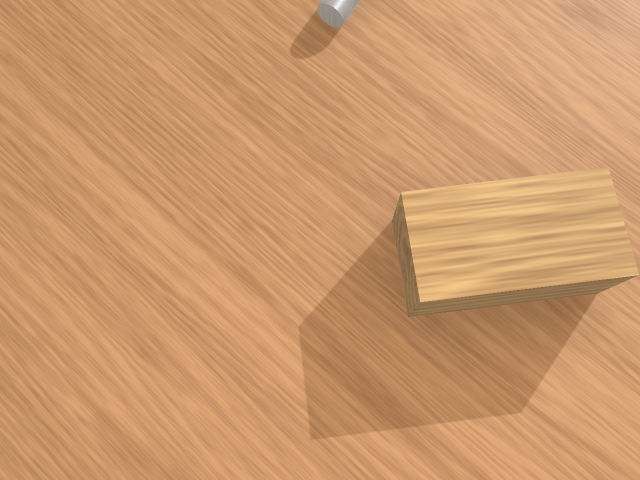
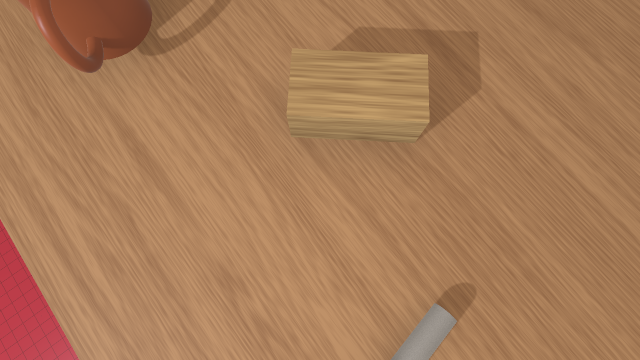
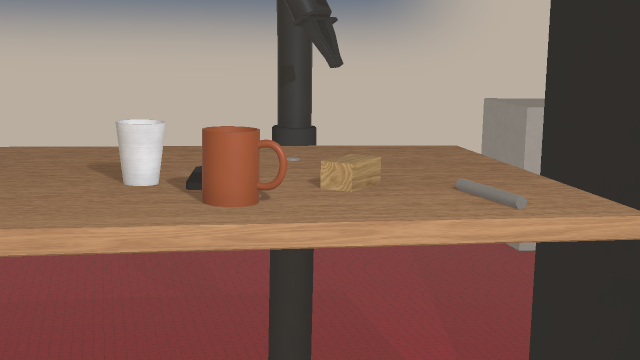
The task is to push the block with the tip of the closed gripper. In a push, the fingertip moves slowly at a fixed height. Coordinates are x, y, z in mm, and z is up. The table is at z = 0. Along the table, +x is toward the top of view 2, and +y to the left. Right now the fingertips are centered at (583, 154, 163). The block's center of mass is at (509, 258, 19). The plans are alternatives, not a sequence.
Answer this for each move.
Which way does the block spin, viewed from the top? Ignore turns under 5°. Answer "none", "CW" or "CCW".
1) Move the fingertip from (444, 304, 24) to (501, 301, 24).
CW
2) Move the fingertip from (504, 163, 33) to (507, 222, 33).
none
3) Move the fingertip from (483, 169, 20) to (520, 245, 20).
CCW
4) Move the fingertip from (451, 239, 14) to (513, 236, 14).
CCW
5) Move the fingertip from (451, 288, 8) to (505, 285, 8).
CW
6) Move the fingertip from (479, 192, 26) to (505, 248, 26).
none
